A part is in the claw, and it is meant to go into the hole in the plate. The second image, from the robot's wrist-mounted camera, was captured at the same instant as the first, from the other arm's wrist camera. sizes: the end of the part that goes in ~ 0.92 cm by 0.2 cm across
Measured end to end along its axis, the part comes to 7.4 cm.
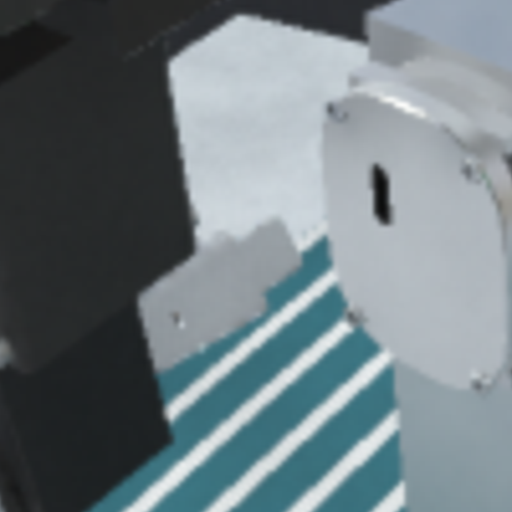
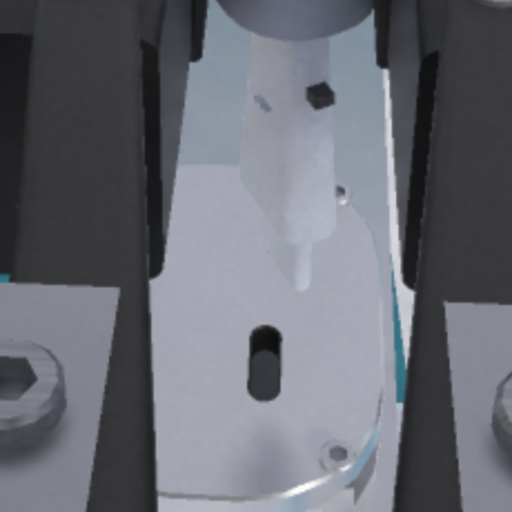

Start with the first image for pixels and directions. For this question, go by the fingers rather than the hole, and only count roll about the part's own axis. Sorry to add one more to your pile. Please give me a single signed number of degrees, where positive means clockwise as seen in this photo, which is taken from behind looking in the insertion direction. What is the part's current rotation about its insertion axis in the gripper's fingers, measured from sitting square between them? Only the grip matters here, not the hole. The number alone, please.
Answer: -29
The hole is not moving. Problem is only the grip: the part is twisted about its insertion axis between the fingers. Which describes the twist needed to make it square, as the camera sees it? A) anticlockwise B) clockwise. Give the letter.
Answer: B
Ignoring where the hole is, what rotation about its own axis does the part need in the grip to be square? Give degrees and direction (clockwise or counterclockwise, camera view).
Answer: 29° clockwise
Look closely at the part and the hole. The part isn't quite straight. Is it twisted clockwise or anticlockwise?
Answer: anticlockwise
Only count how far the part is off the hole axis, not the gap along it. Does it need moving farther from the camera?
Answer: No.
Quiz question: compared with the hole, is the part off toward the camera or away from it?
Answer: Away from it
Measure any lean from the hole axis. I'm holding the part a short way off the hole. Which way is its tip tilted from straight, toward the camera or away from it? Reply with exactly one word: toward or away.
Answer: toward
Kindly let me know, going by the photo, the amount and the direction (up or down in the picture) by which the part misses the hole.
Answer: Up, 1.5 mm
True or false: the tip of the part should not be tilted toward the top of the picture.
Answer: True
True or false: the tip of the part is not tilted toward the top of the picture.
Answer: False
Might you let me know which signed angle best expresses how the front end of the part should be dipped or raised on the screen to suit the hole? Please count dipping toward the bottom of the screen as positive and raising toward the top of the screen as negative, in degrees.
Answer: +3°
